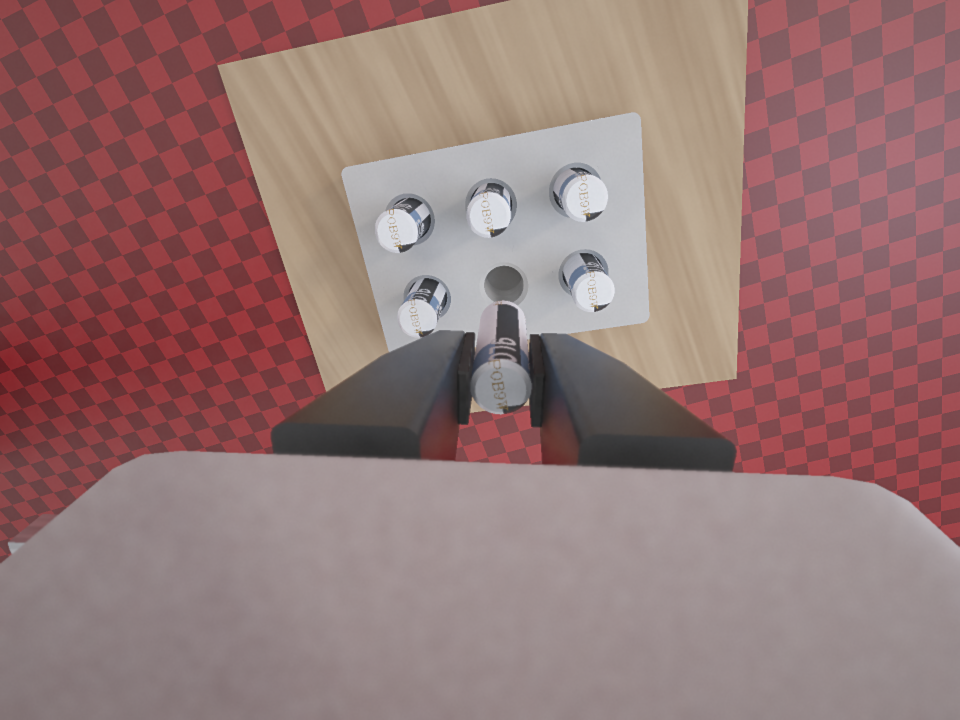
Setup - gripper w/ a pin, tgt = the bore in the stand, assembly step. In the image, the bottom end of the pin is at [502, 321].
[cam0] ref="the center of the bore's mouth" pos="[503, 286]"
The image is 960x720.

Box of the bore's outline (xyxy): [483, 266, 523, 305]
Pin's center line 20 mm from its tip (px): [502, 346]
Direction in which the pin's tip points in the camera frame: [0.05, -0.41, 0.91]
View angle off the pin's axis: 20 deg
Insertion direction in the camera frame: [0.05, -0.41, 0.91]
